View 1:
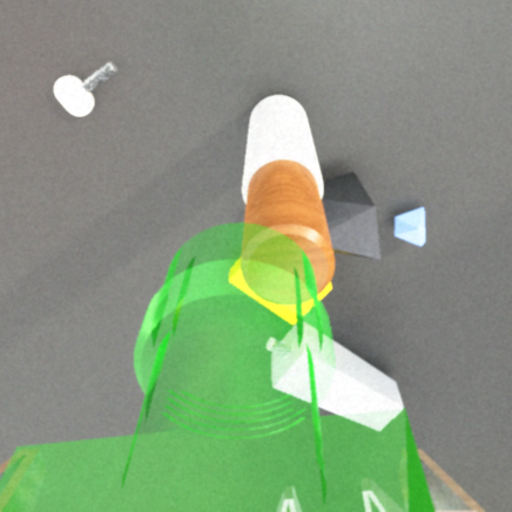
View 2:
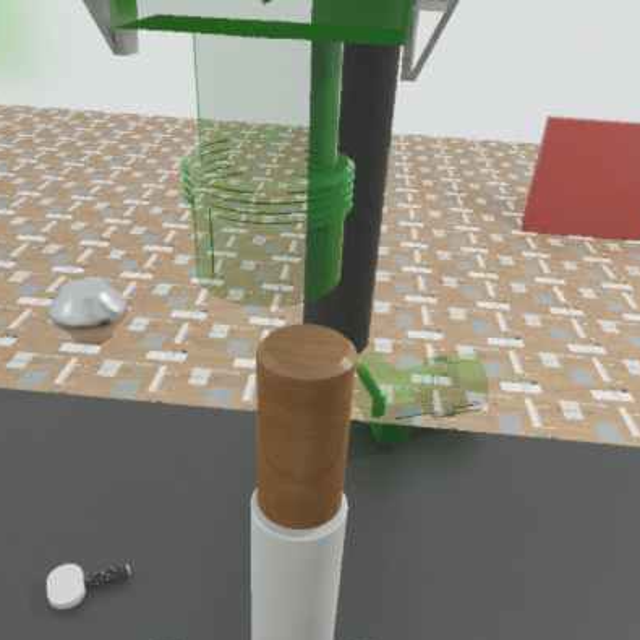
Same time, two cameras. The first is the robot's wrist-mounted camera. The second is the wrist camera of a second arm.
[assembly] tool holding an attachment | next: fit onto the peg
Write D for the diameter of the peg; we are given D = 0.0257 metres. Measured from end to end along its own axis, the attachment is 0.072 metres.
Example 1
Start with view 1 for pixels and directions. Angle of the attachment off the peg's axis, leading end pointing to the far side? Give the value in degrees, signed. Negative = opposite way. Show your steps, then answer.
If it were straight, the attachment would be seen about 33° from end-on
It's seen about 35° from end-on
Its tail end leans 35 - 33 = 2° to the far side, so its leading end points to the near side
Final answer: -2
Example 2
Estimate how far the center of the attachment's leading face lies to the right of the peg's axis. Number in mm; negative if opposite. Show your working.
Leading end at (241, 287), peg at (288, 270)
Gap along the axis ≈ 15.9 mm
Pushed straight on, it lands at (244, 254)
Its miss has a component of 43.7 px left
Scale that way ≈ 3.75 px/mm
Offset = 43.7 / 3.75 = 11.7 mm
Final answer: -11.7
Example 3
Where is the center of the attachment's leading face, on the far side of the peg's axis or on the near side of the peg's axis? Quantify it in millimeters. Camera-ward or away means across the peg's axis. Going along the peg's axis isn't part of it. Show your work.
View 1: leading end at (241, 287), peg at (288, 270)
View 2: leading end at (268, 273), peg at (307, 344)
Let g be the gap along the axis, d the offset away from view 1's camera, and s the offset to the right in view 1
s ≈ -11.7 mm
In view 1 it looks 3.6 mm out along the axis: 0.52 g + 0.85 d + 0.07 s = 3.6
In view 2 it looks 17.3 mm out along the axis: 0.86 g - 0.5 d - 0.11 s = 17.3
Solving: g = 16.0 mm, d = -4.6 mm
Final answer: near side, 4.6 mm
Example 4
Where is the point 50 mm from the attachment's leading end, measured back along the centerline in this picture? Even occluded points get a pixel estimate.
(226, 472)
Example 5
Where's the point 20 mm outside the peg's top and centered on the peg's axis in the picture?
(290, 314)
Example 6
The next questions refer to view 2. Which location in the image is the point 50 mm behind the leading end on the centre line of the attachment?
(268, 48)
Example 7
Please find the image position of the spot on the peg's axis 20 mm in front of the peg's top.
(310, 272)
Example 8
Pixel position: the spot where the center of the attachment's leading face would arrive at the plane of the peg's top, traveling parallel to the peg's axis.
(268, 329)
